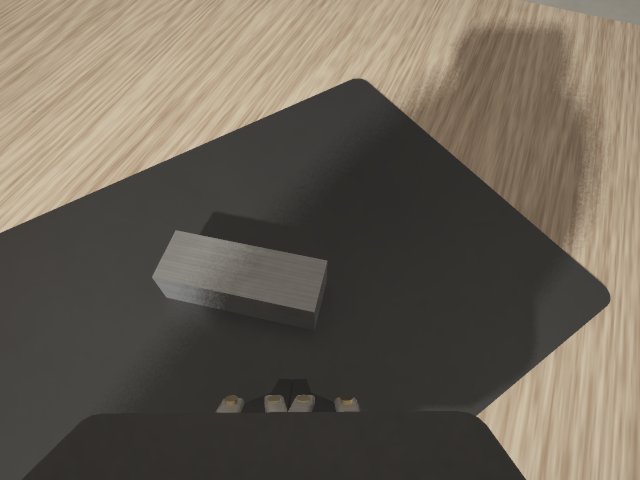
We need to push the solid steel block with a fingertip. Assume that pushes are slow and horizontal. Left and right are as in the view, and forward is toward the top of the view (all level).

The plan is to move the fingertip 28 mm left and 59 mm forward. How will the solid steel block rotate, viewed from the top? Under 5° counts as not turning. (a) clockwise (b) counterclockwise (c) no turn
b
